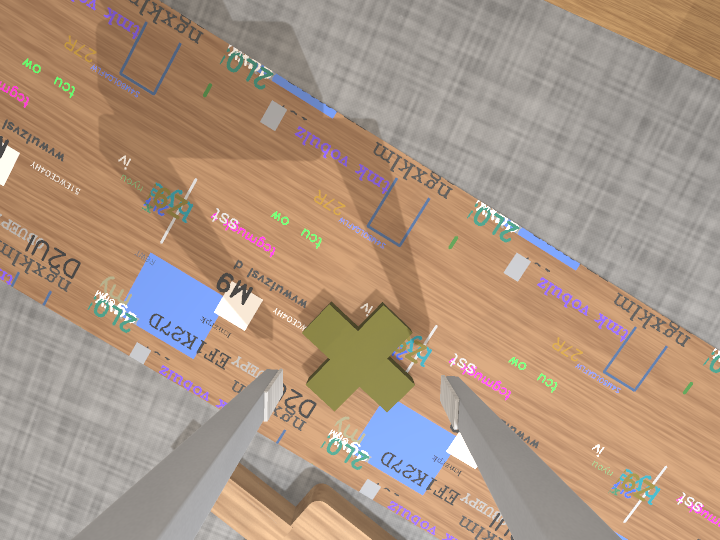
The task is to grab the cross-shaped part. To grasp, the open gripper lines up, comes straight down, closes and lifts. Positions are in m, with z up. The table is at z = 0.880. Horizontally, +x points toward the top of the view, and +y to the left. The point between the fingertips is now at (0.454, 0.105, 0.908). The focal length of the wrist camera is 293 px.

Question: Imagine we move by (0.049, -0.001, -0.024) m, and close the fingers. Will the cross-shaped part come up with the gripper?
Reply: No

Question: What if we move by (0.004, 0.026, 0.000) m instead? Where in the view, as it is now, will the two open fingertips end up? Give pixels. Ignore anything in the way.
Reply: (236, 374) and (393, 380)

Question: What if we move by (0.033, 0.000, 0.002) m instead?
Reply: (281, 325) and (442, 330)
